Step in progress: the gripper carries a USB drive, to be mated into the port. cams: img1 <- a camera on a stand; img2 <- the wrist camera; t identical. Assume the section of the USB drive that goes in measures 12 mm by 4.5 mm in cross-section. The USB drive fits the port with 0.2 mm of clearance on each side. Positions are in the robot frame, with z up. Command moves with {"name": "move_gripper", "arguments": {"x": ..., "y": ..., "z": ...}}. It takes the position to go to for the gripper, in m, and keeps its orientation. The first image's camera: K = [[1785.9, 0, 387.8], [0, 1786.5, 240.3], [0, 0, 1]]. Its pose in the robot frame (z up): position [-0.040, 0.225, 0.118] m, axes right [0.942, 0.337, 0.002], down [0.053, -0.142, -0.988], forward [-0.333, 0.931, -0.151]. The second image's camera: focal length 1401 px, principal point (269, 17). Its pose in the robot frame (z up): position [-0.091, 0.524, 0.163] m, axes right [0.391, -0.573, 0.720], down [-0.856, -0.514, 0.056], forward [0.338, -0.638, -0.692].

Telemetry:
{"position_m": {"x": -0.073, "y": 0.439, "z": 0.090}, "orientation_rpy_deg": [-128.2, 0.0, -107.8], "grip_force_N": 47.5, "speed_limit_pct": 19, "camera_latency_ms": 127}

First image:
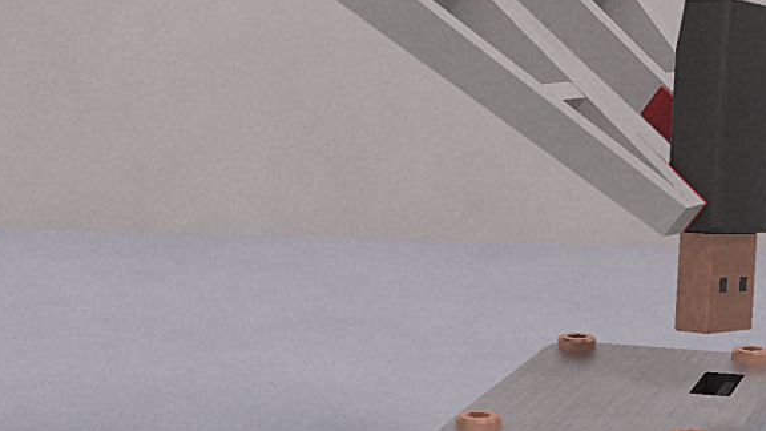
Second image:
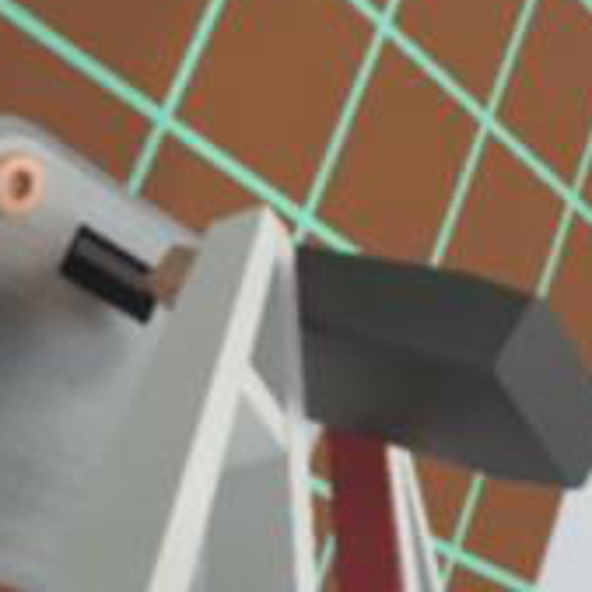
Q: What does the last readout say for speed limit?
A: 19%
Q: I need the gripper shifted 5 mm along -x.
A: {"name": "move_gripper", "arguments": {"x": -0.078, "y": 0.439, "z": 0.090}}
